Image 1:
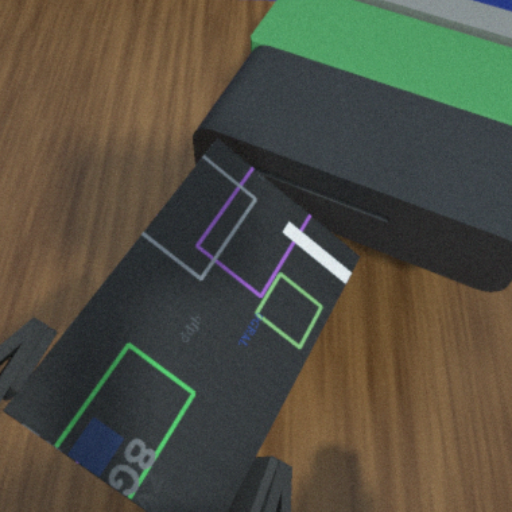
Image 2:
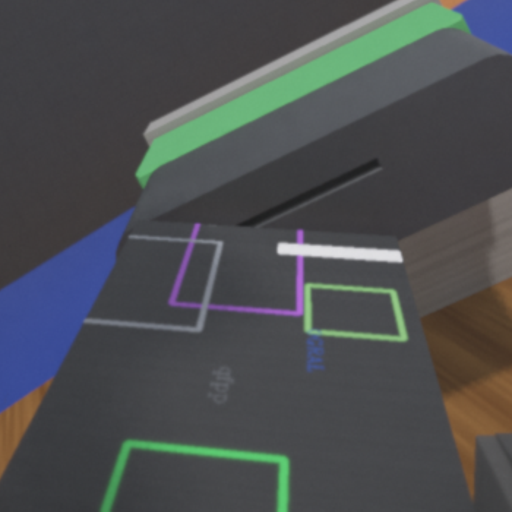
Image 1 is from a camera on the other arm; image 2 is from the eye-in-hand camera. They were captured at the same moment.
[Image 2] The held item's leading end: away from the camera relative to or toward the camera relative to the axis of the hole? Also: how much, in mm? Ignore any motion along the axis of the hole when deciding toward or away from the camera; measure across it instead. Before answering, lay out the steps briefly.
Image 2: tip at (264, 229), hole at (264, 218)
Image 1: tip at (290, 198), hole at (297, 185)
Let g be the gap along the axis, d the offset away from image 2's camera, and s the offset to the right in image 2
s ≈ 0.0 mm
In image 2 it looks 2.3 mm out along the axis: 0.4 g + 0.92 d = 2.3
In image 1 it looks 4.5 mm out along the axis: 0.82 g + 0.56 d + 0.14 s = 4.5
Solving: g = 5.4 mm, d = 0.2 mm
=> Away, 0.2 mm
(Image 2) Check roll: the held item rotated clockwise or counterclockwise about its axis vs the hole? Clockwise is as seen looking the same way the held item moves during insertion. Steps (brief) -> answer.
Across its tip, its midline runs from (144, 221) to (389, 237)
Matched to the hole, that would run from (158, 276) to (376, 180)
So it's rolled about 28° clockwise
=> Clockwise
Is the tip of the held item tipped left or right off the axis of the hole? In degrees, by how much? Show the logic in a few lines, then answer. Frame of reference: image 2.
Tip at (264, 229)
50 mm back along its center line: (243, 399)
If it were straight, that would be at (264, 390)
The difference has a component of 21.4 px left
At about 7.35 px/mm, that's 21.4 / 7.35 = 2.9 mm
Its tail end leans asin(2.9 / 50) = 3° that way, so its tip points right
=> Right, 3°
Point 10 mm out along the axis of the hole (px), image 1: (283, 210)
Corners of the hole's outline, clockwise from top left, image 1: (214, 151), (387, 216), (385, 220), (214, 155)
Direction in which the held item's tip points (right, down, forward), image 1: [0.47, -0.70, 0.54]
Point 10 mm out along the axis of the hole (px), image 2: (264, 238)
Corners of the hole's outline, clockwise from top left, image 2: (152, 266), (375, 160), (379, 168), (156, 274)
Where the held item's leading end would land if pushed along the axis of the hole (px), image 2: (264, 218)
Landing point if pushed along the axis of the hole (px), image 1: (297, 185)
